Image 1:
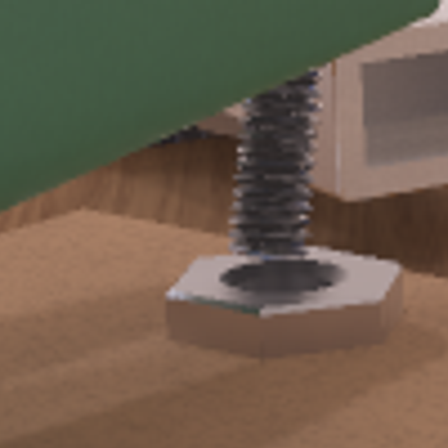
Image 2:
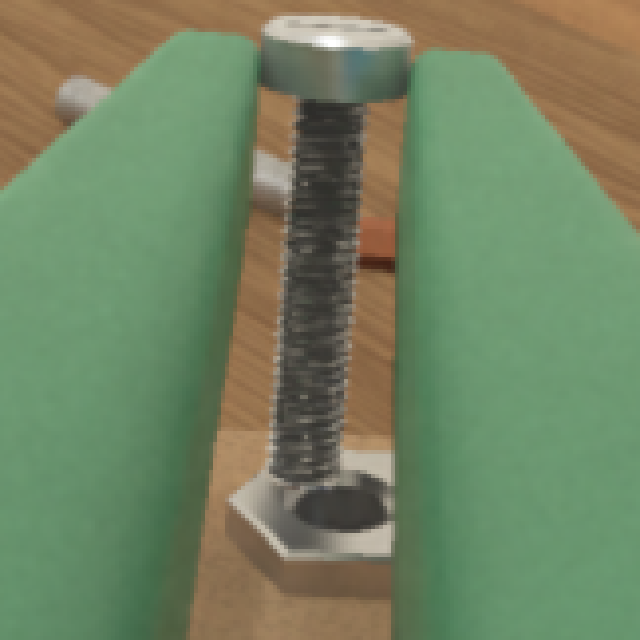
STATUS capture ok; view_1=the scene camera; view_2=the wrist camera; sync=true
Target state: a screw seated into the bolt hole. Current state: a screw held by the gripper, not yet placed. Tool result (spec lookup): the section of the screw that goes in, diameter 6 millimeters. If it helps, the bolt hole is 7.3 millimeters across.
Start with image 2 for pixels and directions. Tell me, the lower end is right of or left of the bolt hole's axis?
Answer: Left

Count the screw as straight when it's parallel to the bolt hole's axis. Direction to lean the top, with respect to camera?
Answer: Toward the camera.

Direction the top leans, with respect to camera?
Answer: Away from the camera.

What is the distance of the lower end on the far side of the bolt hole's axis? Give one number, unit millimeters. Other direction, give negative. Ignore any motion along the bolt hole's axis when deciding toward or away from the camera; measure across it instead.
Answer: +1.5

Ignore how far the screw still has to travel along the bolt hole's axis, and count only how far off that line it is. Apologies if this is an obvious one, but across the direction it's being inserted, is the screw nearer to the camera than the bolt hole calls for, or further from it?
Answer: further
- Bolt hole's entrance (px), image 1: (284, 276)
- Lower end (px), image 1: (266, 254)
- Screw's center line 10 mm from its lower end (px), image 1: (279, 115)
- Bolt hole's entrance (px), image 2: (342, 500)
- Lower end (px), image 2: (302, 478)
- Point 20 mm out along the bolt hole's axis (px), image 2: (362, 266)
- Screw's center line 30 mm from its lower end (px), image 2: (332, 98)
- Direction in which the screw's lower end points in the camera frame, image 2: [-0.08, 0.98, 0.16]
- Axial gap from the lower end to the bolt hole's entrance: 0.7 mm
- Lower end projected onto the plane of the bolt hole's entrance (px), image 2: (301, 485)
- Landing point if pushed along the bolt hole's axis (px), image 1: (267, 264)
